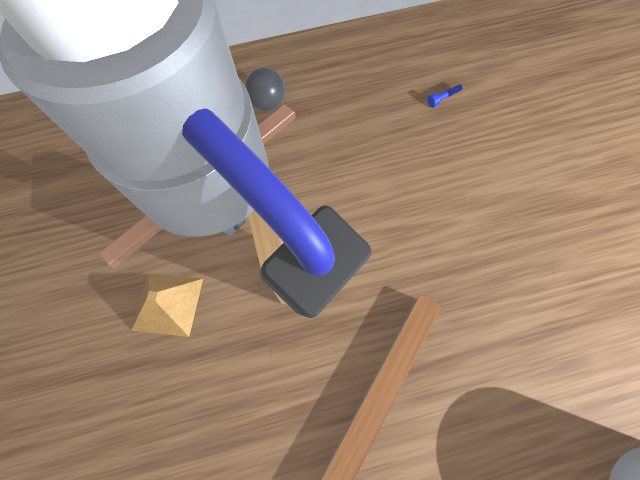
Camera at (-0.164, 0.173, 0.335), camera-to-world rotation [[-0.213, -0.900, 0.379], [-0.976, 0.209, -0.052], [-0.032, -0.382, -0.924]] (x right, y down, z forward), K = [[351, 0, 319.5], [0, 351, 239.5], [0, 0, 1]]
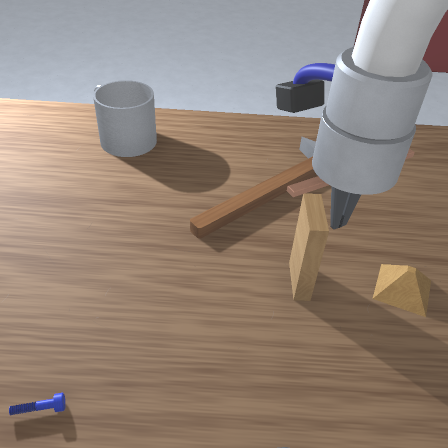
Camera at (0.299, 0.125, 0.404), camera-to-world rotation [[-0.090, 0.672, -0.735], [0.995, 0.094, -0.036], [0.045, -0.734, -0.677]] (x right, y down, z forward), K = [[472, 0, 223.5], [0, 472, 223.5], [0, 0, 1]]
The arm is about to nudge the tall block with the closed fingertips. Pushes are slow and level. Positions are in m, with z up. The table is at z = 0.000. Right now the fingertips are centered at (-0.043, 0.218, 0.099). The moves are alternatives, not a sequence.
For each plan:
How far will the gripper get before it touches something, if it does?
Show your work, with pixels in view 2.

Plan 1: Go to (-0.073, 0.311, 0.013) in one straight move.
Path of the gripper's tip: (338, 226) to (402, 272)
Height above the table: 0.099 m to 0.013 m
After 0.112 m, a finger hits the pyramid at (401, 266).
Answer: About 0.112 m

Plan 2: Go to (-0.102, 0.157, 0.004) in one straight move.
Path of the gripper's tip: (338, 226) to (265, 246)
Height above the table: 0.099 m to 0.004 m
After 0.006 m, a finger hits the tall block at (326, 221).
Answer: About 0.006 m

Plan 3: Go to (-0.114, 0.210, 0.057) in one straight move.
Path of the gripper's tip: (338, 226) to (317, 210)
Height above the table: 0.099 m to 0.057 m
After 0.019 m, a finger hits the tall block at (325, 212).
Answer: About 0.019 m
